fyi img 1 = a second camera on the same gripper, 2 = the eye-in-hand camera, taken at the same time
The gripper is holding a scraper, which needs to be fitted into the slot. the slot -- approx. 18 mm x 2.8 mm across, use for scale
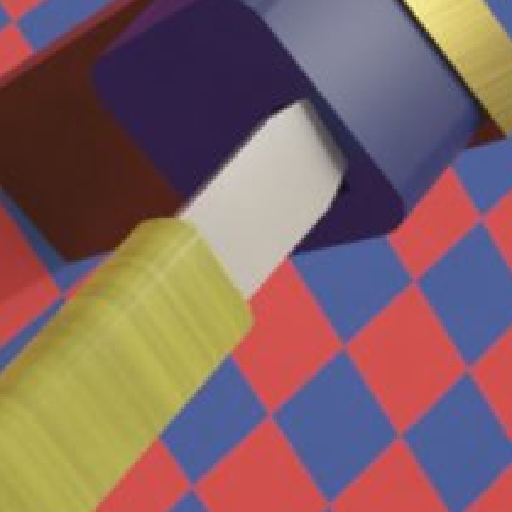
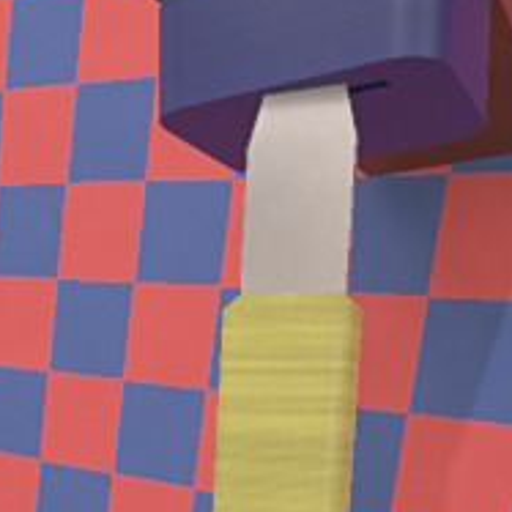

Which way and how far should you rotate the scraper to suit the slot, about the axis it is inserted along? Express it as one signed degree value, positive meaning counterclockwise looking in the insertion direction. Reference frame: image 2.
+6°
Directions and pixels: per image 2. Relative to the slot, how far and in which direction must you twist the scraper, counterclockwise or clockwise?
Twist it 6° counterclockwise.
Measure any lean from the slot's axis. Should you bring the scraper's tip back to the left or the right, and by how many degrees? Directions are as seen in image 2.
The left, 2°
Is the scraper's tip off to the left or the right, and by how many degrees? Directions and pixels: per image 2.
The right, 2°
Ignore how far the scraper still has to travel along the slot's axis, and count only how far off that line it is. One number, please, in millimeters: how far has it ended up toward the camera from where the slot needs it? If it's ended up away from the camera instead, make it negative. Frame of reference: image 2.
+3.7 mm
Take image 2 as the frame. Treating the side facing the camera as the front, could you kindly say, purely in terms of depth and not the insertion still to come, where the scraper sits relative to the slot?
In front of it
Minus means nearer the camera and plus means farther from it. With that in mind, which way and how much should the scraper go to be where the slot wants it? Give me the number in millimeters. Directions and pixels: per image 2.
+3.7 mm
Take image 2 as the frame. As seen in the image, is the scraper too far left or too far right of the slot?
Too far left
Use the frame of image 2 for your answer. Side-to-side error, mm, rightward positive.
-4.0 mm
